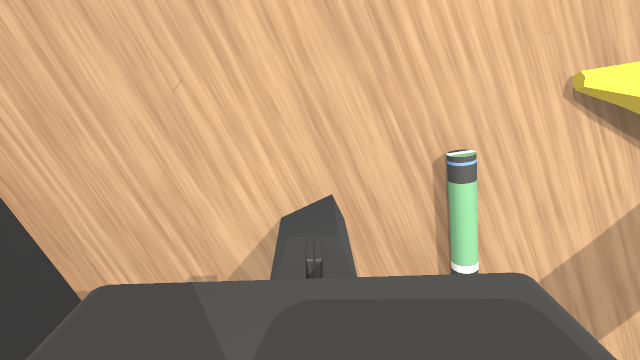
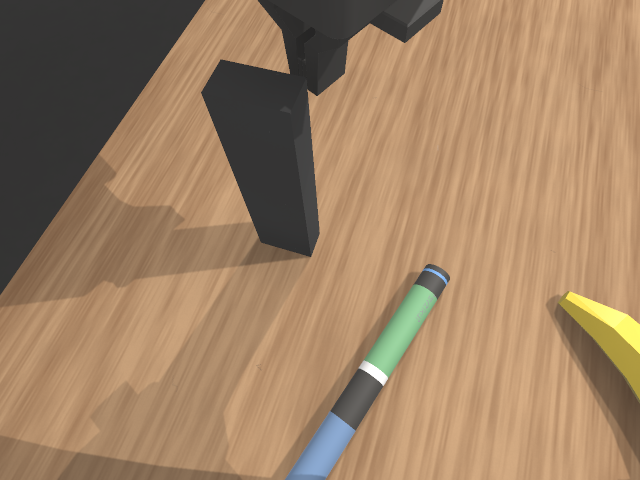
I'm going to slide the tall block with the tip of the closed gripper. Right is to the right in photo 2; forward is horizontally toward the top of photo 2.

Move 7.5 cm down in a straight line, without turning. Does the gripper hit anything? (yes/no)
yes
